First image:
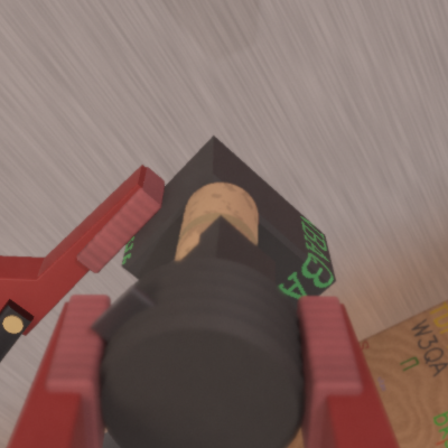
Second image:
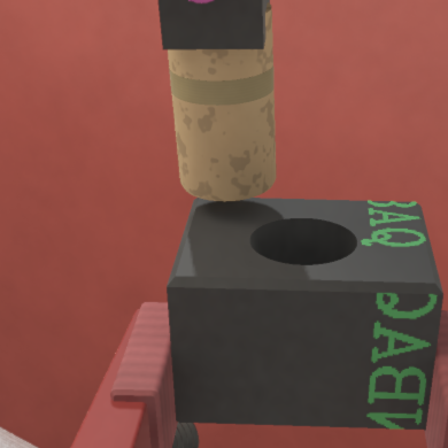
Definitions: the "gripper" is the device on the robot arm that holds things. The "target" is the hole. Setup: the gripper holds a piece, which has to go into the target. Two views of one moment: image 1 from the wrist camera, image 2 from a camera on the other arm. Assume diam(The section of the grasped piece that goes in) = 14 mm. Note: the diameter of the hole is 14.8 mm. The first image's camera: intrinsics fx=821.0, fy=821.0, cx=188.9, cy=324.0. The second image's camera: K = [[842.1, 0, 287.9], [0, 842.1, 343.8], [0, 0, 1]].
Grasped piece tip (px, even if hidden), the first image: (221, 215)
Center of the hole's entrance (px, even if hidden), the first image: (222, 280)
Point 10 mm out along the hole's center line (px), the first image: (222, 305)
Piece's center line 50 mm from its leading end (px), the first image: (203, 368)
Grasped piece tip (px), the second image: (228, 181)
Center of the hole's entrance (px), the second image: (303, 240)
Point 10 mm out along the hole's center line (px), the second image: (305, 170)
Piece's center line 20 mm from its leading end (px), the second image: (220, 41)
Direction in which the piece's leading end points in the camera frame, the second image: [0.02, 0.82, 0.57]
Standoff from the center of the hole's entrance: 3.6 mm
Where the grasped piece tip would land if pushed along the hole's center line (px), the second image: (229, 204)
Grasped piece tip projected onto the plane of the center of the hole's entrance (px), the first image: (221, 207)
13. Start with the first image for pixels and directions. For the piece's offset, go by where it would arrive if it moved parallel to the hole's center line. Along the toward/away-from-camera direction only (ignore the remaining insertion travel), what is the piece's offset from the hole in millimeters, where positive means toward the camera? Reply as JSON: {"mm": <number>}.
{"mm": 16.2}
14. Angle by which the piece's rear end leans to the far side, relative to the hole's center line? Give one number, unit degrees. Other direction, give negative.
1
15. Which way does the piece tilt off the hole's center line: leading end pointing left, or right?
Right
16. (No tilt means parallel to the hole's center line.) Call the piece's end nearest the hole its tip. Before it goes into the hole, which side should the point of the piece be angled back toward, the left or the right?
It should be angled back toward the left.
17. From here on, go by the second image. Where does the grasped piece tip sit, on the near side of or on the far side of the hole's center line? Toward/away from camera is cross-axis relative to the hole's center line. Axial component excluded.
Far side
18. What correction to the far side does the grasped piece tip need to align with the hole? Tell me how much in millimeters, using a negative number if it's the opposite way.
-12.2
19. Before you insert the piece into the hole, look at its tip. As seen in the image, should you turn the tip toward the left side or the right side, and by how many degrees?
The left side, 2 degrees
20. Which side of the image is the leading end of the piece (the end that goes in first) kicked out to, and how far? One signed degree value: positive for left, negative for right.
-2°
